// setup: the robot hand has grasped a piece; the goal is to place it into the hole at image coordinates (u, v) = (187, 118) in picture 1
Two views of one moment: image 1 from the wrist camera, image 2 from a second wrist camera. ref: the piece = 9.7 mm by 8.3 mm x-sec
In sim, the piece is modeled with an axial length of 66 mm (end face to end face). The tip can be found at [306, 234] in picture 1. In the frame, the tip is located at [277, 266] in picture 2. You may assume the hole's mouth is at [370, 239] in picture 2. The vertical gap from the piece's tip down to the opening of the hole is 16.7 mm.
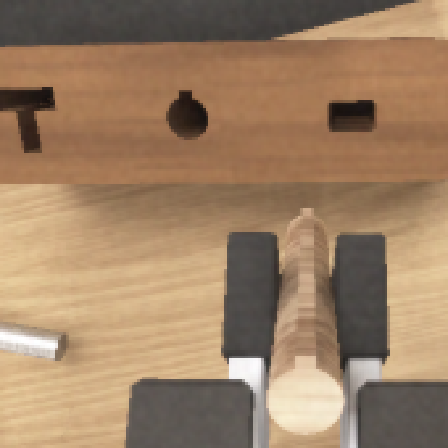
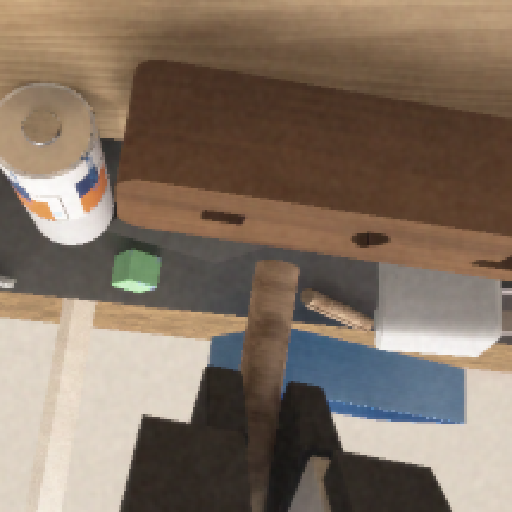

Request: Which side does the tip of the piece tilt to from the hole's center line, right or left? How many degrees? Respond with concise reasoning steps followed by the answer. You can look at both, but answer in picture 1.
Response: Tip at [306, 234]
50 mm back along its center line: [305, 340]
If it were straight, that would be at [283, 346]
The difference has a component of 22.2 px right
At about 7.58 px/mm, that's 22.2 / 7.58 = 2.9 mm
Its rear end leans asin(2.9 / 50) = 3° that way, so its tip points left
So: 3° left
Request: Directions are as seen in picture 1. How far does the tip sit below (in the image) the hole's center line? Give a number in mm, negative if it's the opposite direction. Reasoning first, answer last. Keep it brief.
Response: Tip at [306, 234], hole at [187, 118]
Gap along the axis ≈ 16.7 mm
Pushed straight in, it lands at [311, 213]
Its miss has a component of 93.2 px toward the bottom of the picture
Scale that way ≈ 4.48 px/mm
Offset = 93.2 / 4.48 = 20.8 mm
So: 20.8
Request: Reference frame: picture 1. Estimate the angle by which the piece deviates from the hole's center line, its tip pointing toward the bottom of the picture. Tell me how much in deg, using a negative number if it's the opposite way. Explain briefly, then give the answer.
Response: Tip at [306, 234]
50 mm back along its center line: [305, 340]
If it were straight, that would be at [283, 346]
The difference has a component of 6.9 px toward the top of the picture
At about 6.81 px/mm, that's 6.9 / 6.81 = 1.0 mm
Its rear end leans asin(1.0 / 50) = 1° that way, so its tip points toward the bottom of the picture
So: 1
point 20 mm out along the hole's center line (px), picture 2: [366, 321]
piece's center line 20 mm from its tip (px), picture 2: [262, 369]
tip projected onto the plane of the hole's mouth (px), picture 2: [284, 187]
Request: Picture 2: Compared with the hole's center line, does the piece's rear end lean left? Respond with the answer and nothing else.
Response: yes
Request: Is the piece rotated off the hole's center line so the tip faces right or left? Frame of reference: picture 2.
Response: right
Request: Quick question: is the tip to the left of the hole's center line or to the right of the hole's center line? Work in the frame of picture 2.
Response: left
